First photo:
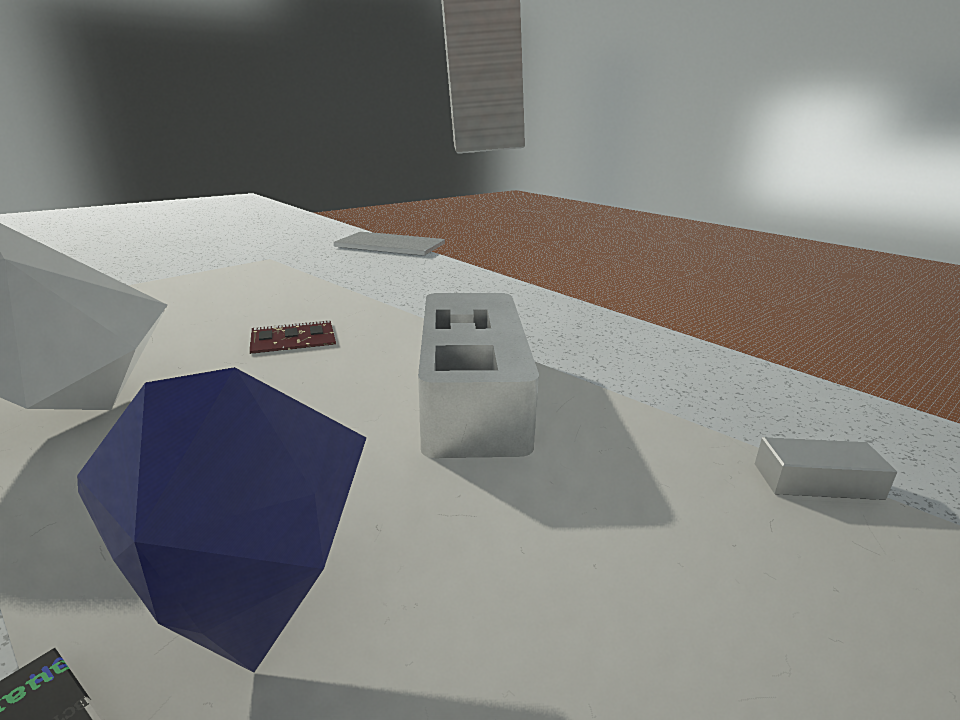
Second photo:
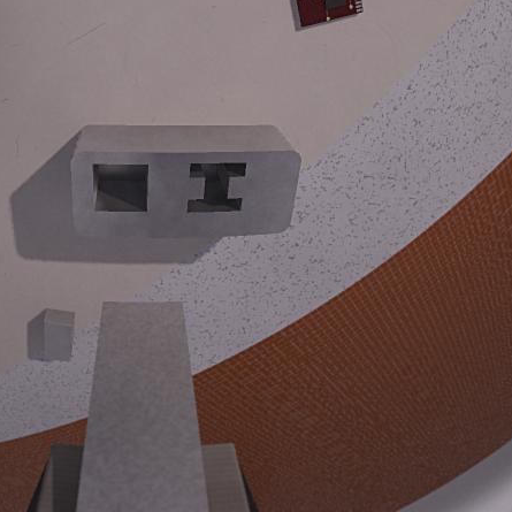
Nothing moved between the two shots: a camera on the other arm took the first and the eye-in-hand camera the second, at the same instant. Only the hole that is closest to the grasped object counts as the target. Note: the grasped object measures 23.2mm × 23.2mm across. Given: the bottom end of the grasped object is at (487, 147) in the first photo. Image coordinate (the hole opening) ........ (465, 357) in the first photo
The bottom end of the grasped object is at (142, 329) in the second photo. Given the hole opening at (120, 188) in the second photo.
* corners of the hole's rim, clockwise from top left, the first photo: (435, 345), (493, 344), (498, 370), (434, 370)
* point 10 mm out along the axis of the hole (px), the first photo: (465, 334)
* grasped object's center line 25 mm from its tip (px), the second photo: (142, 388)
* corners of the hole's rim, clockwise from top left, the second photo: (92, 163), (148, 164), (147, 211), (94, 211)
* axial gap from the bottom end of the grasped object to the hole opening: 77.8 mm
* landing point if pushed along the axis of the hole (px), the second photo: (139, 203)
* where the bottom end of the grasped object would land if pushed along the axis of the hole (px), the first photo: (483, 348)
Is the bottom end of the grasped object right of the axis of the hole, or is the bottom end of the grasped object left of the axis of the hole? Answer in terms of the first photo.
right
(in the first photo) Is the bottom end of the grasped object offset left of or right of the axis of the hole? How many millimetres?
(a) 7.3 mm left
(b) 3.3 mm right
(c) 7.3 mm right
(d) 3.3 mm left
c
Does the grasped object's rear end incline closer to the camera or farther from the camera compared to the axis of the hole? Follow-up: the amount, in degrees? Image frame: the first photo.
2° closer
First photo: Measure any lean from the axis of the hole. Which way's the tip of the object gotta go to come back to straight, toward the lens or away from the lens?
Toward
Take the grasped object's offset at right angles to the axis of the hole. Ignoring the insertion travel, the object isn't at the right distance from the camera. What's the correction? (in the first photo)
Bring it closer to the camera.
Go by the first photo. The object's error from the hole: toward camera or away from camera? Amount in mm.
Away from camera, 8.8 mm.
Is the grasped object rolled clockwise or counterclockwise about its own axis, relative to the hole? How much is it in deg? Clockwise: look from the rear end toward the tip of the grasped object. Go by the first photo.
1° counterclockwise
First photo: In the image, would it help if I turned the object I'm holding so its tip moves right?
No
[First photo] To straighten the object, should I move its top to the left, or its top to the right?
Top to the right
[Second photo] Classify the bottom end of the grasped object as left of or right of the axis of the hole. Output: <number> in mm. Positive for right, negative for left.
8.5
